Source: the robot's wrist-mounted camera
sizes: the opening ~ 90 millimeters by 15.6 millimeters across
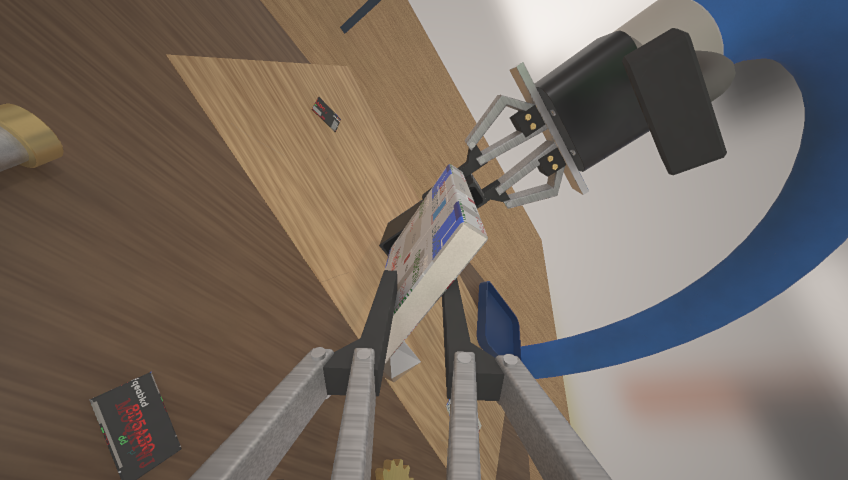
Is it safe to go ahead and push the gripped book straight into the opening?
Not yet. Turn the gripped book 21.5° clockwise, as seen from its back end. Shift the gripped book 6 mm right and 8 mm away from the camera. Then push it straight in.

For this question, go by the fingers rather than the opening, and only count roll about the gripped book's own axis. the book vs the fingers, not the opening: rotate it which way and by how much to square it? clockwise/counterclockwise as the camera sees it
counterclockwise, 31.5°
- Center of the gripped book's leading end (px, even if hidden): (424,214)
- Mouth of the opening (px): (431,224)
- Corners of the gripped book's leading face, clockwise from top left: (449,164), (462,172), (402,258), (390,251)
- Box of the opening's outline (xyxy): [381, 185, 484, 259]
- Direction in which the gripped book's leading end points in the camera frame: [0.02, -0.43, 0.90]
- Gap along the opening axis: 1 mm
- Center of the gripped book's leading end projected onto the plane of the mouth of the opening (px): (424,214)
